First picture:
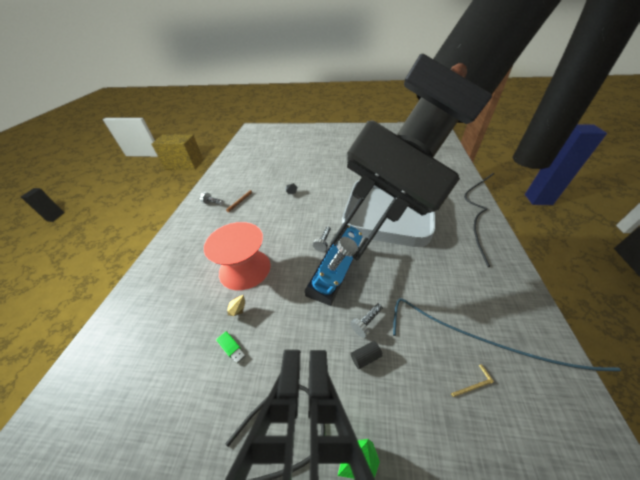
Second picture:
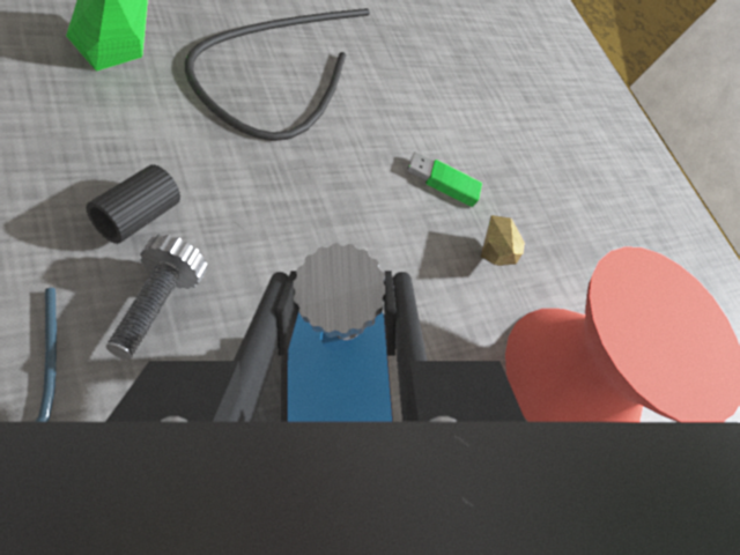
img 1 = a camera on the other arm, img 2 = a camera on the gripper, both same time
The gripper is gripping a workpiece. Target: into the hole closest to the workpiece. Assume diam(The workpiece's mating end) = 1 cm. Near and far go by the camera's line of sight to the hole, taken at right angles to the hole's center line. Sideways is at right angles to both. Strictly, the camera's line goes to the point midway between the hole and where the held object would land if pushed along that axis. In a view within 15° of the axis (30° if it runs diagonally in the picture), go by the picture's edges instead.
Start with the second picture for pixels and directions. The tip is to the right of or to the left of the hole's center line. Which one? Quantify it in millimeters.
Right, 3 mm
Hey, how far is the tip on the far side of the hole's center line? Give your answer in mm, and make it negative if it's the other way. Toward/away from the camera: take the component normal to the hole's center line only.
1
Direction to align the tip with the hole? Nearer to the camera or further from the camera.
Nearer
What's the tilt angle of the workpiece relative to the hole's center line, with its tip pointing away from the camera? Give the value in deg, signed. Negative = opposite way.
12.0
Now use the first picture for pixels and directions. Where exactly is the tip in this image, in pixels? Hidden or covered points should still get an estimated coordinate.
[332, 267]
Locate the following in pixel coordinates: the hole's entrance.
[333, 270]
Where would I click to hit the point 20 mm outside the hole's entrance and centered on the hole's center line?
[338, 262]
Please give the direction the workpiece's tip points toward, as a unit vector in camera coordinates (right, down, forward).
[-0.40, 0.66, 0.64]
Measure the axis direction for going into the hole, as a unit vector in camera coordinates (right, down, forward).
[-0.30, 0.54, 0.78]
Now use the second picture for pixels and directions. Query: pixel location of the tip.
[346, 325]
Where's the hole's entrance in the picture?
[337, 336]
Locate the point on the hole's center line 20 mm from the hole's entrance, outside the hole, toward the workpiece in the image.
[334, 309]
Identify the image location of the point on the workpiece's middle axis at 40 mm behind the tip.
[340, 292]
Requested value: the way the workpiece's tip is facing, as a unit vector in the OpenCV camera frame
[0.01, 0.30, 0.96]
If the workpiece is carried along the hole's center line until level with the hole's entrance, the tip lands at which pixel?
[347, 332]
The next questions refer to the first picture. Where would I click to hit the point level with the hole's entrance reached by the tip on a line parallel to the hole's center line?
[330, 269]
